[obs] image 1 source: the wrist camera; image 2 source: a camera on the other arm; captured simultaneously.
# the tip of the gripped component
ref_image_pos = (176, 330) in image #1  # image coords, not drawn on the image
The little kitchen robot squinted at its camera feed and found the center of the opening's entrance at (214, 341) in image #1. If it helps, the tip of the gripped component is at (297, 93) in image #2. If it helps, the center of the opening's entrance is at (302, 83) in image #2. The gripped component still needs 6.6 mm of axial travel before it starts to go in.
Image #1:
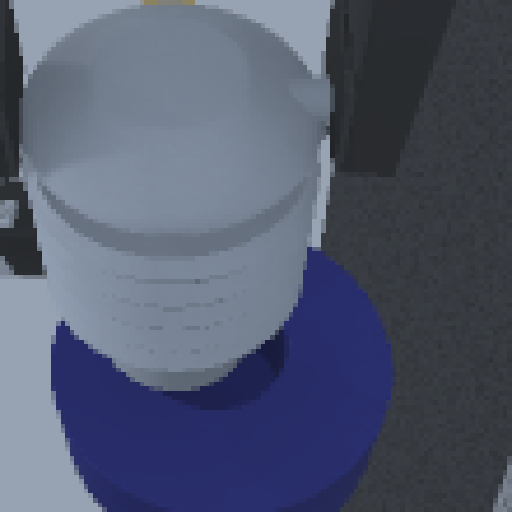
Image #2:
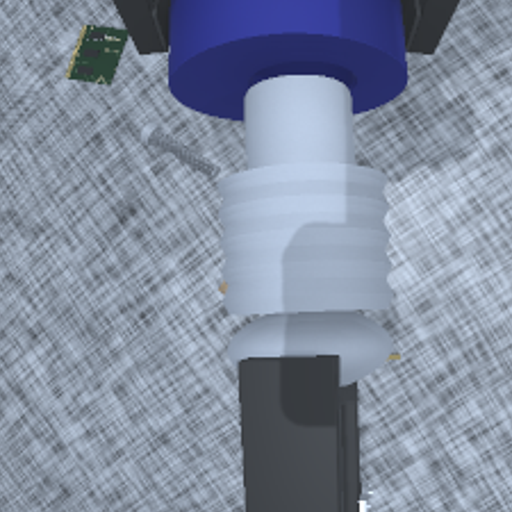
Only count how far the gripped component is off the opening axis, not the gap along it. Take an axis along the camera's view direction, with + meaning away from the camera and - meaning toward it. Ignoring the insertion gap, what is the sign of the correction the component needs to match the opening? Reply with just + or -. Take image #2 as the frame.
+

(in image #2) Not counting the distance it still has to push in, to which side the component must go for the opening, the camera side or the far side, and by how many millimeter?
To the far side, 7.6 mm.

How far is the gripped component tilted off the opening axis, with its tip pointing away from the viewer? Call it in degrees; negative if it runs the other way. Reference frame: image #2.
-1
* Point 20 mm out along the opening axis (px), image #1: (215, 296)
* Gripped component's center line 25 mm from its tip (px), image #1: (174, 268)
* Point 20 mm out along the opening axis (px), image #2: (305, 144)
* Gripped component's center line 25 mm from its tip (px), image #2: (301, 176)
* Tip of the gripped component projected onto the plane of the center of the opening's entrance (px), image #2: (296, 73)
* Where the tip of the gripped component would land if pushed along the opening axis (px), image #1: (176, 344)
